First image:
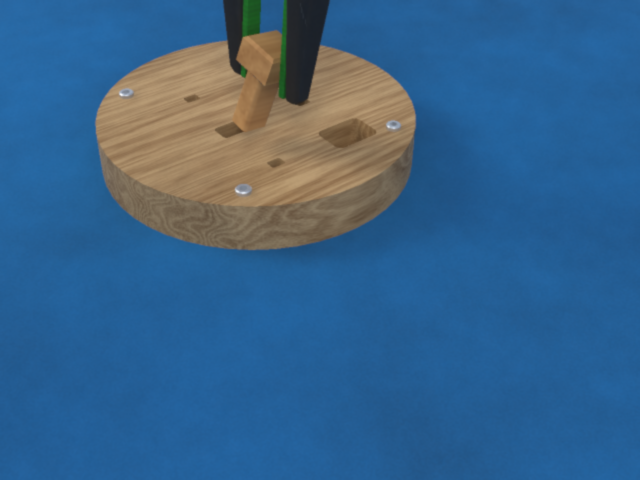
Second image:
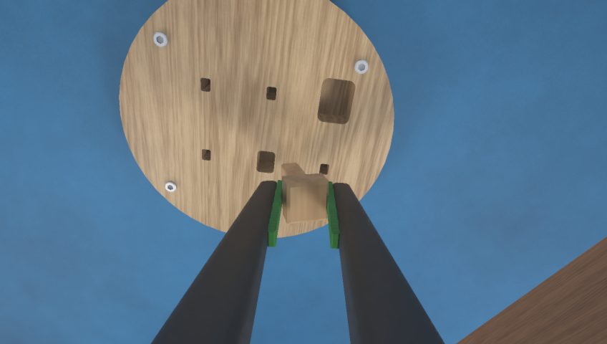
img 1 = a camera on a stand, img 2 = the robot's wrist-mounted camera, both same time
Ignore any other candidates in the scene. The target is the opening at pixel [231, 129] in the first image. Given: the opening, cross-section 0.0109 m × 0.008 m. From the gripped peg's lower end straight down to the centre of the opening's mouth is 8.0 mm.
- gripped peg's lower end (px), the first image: [248, 123]
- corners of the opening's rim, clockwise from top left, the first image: [213, 129], [238, 119], [250, 129], [225, 138]
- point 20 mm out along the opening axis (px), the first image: [229, 79]
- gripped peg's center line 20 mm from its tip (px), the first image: [264, 76]
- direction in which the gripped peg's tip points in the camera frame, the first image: [-0.32, 0.69, 0.65]
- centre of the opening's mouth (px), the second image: [265, 162]
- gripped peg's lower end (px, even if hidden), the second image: [289, 174]
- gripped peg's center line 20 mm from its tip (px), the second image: [300, 190]
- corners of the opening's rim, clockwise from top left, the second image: [257, 150], [275, 152], [273, 173], [256, 171]
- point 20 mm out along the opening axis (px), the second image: [259, 184]
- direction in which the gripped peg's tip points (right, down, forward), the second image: [-0.24, -0.30, 0.92]
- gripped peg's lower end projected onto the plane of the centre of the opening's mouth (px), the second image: [290, 165]
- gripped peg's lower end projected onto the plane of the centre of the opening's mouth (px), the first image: [249, 143]

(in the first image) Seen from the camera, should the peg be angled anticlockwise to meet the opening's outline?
No

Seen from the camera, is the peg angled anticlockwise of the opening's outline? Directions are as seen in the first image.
Yes

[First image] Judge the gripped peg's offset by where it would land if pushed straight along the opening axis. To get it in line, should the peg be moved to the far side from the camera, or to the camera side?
To the far side from the camera, 9.7 mm.

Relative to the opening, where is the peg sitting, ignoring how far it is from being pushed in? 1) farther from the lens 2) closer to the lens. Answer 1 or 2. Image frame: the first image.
2

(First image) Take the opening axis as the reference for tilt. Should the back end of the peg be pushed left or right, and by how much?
Left, 17°

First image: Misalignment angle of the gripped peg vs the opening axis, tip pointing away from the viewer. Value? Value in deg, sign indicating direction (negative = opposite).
5

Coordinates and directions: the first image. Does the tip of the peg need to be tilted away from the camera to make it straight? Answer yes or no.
no

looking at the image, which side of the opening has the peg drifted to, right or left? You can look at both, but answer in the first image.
right

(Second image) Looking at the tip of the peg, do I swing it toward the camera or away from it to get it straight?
Toward

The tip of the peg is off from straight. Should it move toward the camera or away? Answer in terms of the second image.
toward
